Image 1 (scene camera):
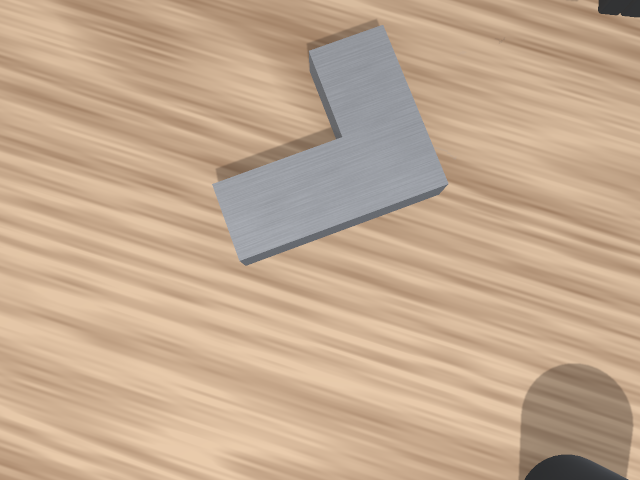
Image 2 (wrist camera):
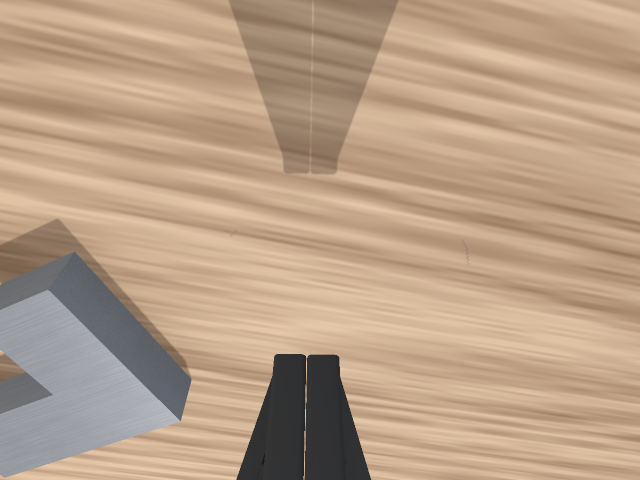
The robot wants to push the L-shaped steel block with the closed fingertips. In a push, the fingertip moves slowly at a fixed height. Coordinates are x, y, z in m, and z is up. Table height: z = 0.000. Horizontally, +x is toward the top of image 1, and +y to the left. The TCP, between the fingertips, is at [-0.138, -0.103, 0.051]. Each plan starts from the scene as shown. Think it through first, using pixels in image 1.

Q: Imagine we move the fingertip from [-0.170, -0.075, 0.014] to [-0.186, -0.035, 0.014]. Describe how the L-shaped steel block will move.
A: Center of mass: [339, 158]
Path: [502, 125] to [394, 164]
Looking along the push, its line passes 0.011 m left of the center of mass.
Pushing on the left turns it clockwise.
Answer: It slides, and turns clockwise by about 20° (seen from above).

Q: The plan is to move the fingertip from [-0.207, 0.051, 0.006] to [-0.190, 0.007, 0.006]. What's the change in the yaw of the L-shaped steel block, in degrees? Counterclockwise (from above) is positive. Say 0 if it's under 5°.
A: Center of mass: [339, 158]
Path: [164, 225] to [280, 183]
The line of the push goes through the center of mass.
That leaves almost no lever to turn it.
Answer: 0
